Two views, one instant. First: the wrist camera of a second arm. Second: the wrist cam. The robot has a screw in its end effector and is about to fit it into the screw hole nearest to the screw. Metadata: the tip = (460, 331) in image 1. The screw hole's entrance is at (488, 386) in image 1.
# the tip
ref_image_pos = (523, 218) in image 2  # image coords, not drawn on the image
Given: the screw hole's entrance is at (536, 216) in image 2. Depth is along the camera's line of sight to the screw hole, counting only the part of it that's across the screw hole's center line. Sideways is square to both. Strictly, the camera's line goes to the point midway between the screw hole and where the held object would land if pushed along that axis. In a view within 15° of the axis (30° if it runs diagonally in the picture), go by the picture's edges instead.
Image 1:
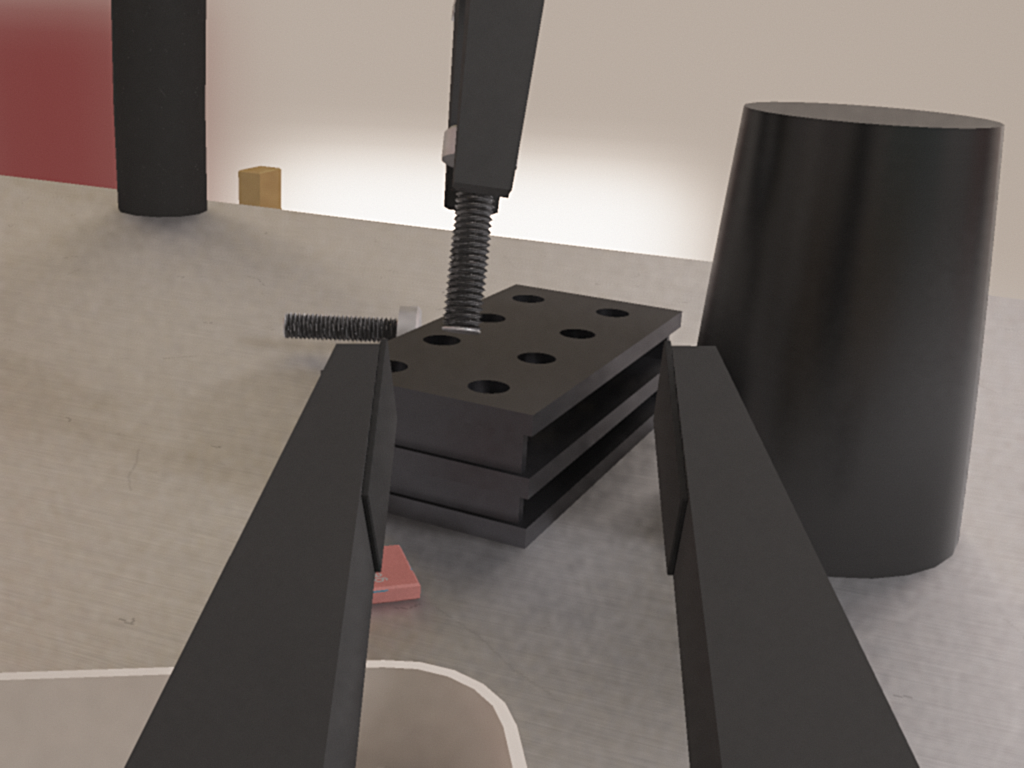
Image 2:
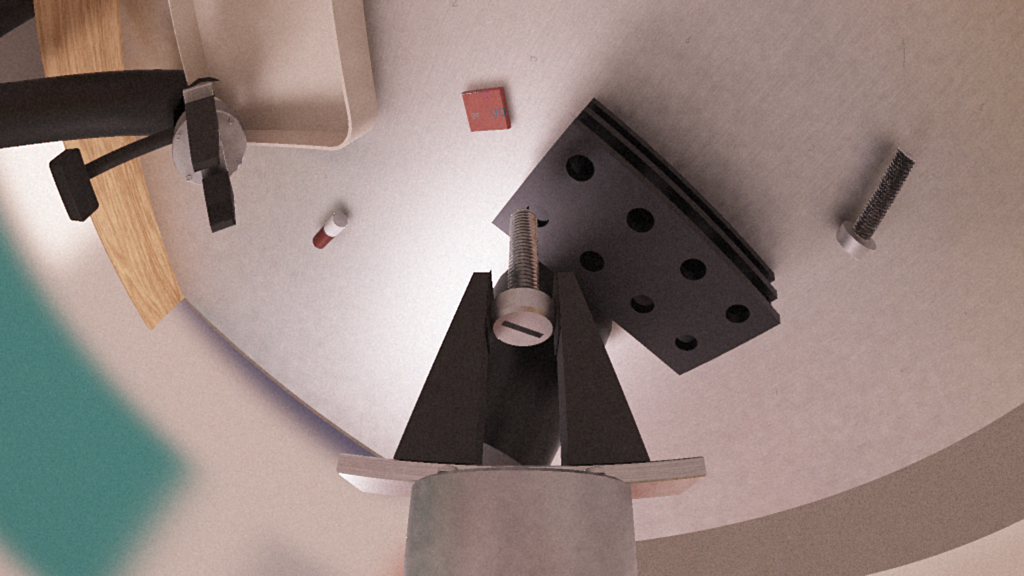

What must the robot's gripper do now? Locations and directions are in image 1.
Tilt the screw's back end 4 degrees to the left and 21 degrees toward the viewer, pivoting on its tip. Move the screw 9.0 mm to the right and 1.2 mm away from the viewer. Then slide it straight in.

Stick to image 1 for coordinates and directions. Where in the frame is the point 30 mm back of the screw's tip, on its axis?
(471, 231)

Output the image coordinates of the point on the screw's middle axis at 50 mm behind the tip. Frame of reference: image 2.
(523, 307)

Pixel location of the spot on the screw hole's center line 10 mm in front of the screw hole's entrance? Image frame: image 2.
(529, 226)

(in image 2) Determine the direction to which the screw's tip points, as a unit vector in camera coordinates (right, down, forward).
[0.01, -0.75, 0.66]

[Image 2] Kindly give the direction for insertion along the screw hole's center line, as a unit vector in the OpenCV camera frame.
[0.37, -0.63, 0.68]

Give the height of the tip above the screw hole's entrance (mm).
17.1 mm

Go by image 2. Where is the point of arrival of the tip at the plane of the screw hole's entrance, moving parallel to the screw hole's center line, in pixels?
(536, 200)

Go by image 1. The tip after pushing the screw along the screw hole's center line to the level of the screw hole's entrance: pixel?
(458, 386)

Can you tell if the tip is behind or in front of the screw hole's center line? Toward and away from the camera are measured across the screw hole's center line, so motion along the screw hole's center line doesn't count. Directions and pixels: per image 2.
in front

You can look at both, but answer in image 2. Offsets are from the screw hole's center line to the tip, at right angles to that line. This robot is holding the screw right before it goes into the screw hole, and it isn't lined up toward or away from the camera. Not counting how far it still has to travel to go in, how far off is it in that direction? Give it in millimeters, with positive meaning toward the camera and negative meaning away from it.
+8.0 mm
